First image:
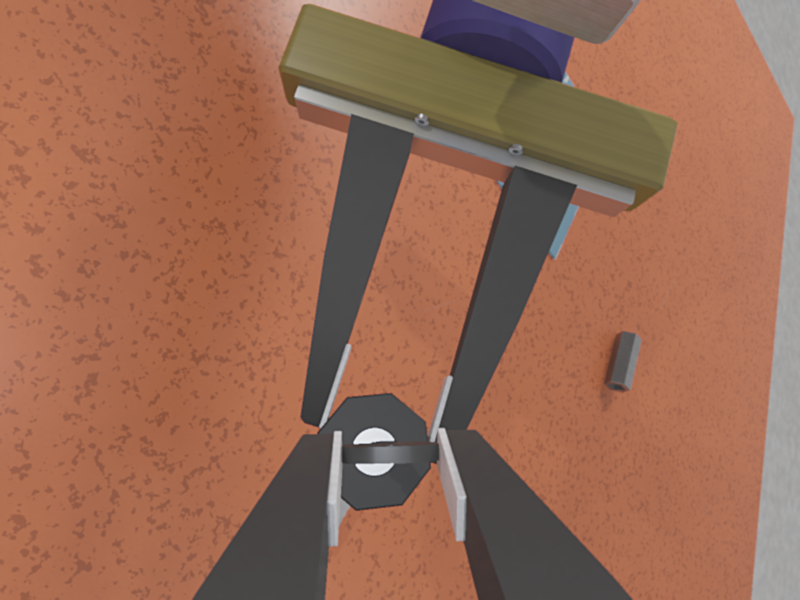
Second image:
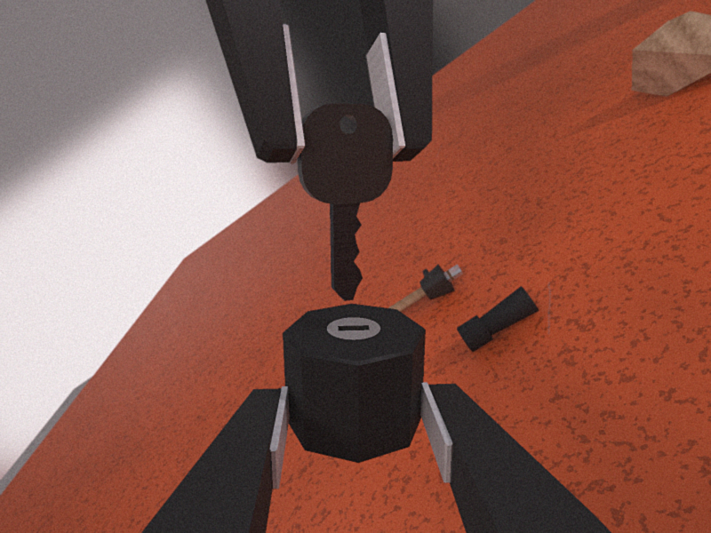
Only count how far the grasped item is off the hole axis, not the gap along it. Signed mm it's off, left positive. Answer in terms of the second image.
1.5 mm

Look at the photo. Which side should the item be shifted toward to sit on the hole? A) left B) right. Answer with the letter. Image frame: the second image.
B

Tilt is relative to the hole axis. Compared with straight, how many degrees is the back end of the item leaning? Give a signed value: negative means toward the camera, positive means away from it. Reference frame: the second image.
+4°

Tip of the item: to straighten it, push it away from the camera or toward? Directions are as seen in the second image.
Away

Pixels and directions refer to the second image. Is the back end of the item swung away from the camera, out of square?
Yes

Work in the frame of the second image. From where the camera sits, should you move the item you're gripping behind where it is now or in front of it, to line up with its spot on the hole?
Behind

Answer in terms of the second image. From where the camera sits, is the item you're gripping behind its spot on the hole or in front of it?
In front
